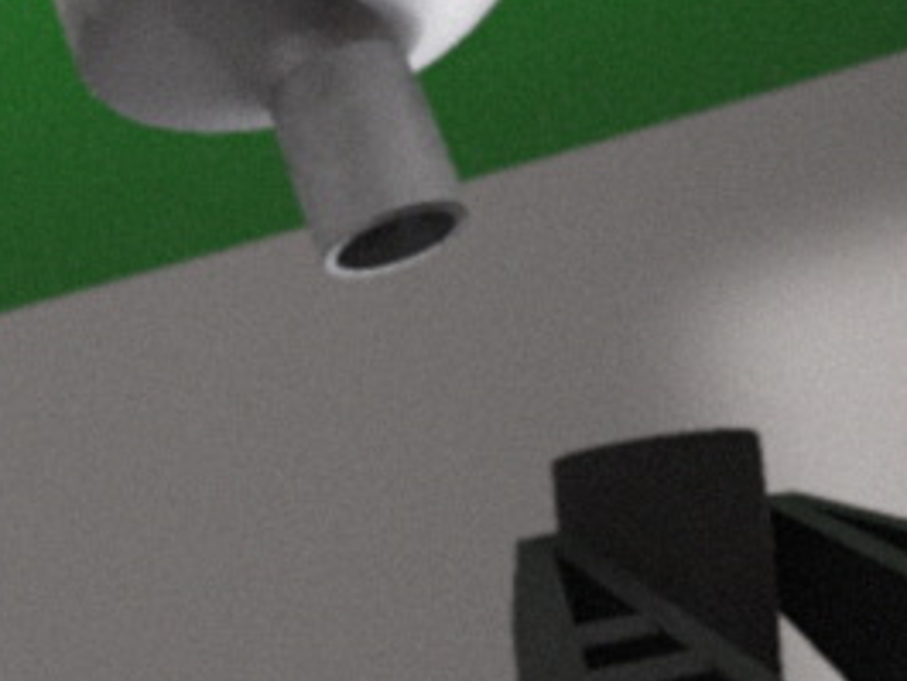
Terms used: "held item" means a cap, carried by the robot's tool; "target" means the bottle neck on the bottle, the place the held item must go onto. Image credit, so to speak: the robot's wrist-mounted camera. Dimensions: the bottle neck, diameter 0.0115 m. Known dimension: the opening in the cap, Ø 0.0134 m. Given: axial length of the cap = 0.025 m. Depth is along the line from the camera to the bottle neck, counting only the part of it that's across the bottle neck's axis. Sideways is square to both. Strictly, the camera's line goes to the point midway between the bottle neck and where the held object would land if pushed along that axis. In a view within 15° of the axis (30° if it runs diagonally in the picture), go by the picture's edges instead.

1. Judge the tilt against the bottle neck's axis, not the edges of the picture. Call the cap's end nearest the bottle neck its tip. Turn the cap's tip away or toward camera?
away

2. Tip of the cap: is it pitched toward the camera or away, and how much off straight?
Toward, 3°

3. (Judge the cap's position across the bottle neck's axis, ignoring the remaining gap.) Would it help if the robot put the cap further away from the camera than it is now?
No

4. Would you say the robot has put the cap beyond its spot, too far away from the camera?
Yes

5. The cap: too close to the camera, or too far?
Too far

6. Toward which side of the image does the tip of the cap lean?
Right

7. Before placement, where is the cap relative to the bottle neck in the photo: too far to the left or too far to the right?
It's too far to the right.

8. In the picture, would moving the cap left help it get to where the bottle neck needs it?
Yes

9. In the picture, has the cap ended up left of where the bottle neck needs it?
No
